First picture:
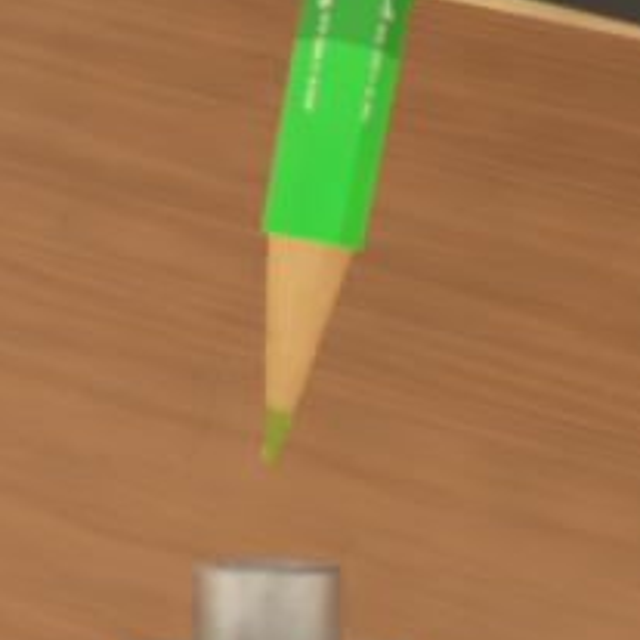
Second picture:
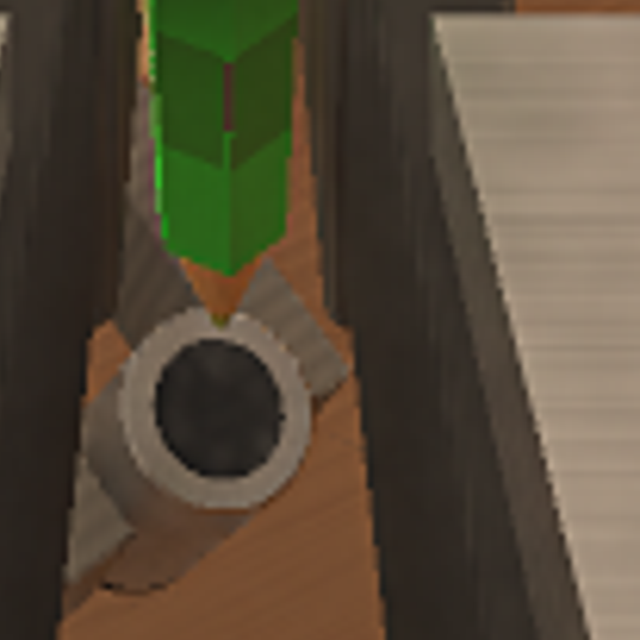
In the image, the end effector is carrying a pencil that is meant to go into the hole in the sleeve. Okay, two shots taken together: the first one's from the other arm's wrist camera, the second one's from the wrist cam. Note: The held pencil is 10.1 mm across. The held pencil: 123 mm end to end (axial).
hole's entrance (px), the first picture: (266, 564)
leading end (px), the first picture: (269, 460)
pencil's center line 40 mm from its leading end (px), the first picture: (345, 62)
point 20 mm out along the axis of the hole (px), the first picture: (266, 382)
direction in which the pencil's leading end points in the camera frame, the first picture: [-0.18, 0.95, 0.27]
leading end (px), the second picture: (221, 323)
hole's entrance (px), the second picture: (219, 408)
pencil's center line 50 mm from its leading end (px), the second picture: (220, 37)
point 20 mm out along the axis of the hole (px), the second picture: (289, 338)
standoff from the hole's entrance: 11.4 mm
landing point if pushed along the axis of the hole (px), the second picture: (184, 363)
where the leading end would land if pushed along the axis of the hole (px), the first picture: (269, 568)
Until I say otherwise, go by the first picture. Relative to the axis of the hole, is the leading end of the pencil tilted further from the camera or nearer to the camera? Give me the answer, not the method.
further
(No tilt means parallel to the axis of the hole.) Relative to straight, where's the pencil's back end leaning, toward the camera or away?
It's leaning toward the camera.
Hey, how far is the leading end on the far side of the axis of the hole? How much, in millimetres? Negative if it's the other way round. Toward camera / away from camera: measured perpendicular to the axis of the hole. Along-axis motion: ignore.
-4.5
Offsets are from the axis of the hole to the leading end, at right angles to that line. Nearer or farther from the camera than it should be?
nearer
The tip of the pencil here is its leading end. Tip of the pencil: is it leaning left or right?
Left.
